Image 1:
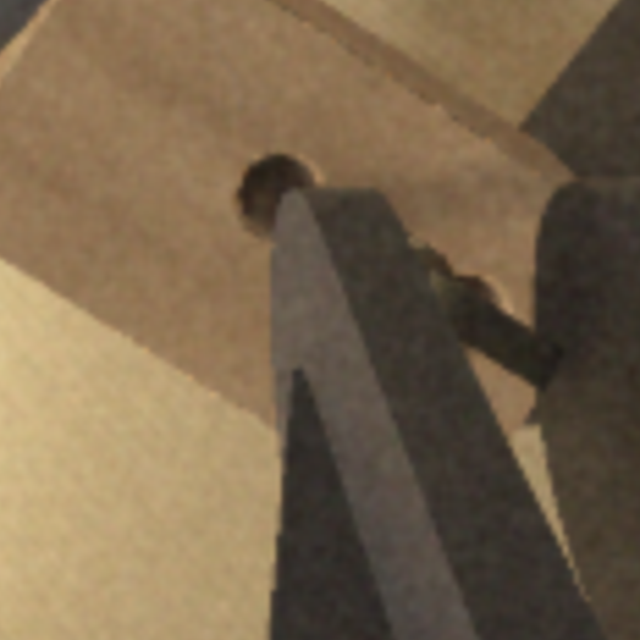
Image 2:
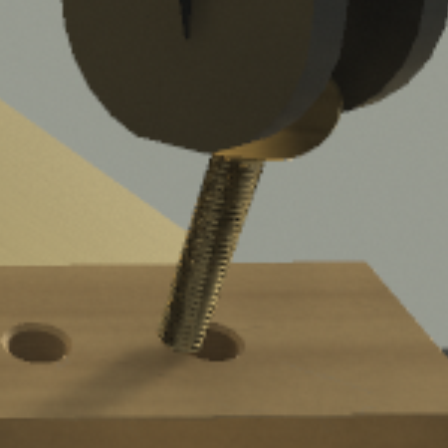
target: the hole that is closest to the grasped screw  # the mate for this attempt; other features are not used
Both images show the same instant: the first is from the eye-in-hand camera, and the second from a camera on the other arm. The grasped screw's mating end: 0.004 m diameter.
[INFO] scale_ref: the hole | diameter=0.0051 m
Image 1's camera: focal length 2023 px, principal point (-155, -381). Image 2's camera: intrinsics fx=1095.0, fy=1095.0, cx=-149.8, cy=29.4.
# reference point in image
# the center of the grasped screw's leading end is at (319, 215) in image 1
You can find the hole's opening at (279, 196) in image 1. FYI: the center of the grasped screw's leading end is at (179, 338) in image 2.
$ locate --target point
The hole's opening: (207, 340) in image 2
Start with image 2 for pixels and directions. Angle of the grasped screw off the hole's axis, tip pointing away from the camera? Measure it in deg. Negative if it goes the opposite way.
7.5
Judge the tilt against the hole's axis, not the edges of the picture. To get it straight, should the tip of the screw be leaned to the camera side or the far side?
Lean it 7.5° to the camera side.
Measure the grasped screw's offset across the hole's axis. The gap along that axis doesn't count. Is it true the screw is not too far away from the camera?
Yes
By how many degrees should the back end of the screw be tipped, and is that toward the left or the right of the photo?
10.0°, toward the left.
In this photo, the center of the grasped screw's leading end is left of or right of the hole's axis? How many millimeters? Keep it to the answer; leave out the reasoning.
2.3 mm left
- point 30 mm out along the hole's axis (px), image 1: (440, 437)
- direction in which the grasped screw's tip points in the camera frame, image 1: [-0.04, 0.11, 0.99]
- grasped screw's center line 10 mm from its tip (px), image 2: (208, 247)
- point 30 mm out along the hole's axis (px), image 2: (238, 8)
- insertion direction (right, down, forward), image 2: [0.02, 0.95, 0.31]
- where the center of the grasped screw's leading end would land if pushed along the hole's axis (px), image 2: (179, 343)
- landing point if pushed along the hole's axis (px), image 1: (316, 212)
